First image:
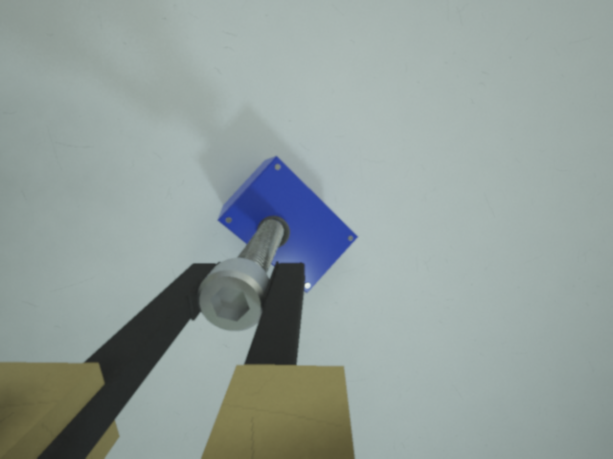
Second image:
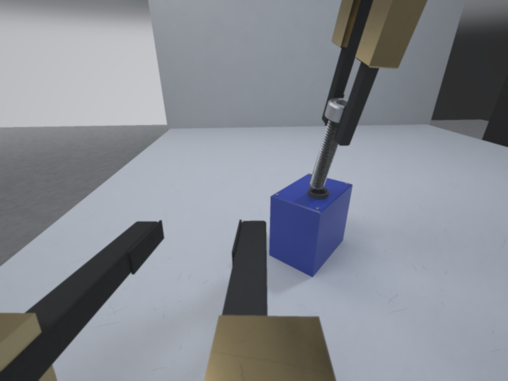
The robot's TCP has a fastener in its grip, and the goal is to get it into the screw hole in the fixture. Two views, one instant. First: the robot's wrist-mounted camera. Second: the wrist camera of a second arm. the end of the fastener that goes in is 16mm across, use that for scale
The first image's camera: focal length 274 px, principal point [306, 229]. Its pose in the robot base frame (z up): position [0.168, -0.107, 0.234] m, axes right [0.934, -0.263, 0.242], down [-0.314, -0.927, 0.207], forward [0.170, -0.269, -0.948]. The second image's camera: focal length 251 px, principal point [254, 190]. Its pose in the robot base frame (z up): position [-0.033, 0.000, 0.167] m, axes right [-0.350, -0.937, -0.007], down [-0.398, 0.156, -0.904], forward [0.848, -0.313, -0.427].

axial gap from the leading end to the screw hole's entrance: 7.8 mm
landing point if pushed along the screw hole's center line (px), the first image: [270, 228]
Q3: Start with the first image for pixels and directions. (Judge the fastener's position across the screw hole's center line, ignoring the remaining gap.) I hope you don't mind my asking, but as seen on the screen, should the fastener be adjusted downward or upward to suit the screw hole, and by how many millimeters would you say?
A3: Downward, 3.6 mm
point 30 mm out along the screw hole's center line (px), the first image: [280, 243]
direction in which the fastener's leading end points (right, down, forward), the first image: [0.04, -0.28, 0.96]
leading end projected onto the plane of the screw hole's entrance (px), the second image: [315, 191]
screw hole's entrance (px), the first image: [274, 232]
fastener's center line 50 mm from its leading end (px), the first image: [255, 259]
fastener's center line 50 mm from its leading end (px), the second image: [329, 145]
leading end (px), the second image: [316, 184]
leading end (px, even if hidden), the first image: [272, 230]
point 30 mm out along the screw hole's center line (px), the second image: [321, 164]
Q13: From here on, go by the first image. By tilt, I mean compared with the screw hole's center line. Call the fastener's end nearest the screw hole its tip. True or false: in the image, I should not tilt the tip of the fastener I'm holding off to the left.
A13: False
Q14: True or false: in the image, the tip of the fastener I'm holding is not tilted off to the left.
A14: True
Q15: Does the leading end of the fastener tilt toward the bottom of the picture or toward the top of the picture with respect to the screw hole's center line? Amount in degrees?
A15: up, 4°
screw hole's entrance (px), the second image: [318, 190]
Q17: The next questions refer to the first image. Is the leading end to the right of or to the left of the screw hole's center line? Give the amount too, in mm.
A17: left, 2.2 mm
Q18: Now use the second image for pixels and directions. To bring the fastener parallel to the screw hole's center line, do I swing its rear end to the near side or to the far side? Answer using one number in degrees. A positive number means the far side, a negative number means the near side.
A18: 14
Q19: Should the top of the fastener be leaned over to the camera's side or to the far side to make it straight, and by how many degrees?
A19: To the far side, 14 degrees.
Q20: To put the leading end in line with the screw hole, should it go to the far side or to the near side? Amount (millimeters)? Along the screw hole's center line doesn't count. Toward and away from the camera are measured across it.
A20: far side, 3.3 mm
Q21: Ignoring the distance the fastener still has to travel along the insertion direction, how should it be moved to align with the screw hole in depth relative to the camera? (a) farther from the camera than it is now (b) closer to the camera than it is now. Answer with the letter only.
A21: a
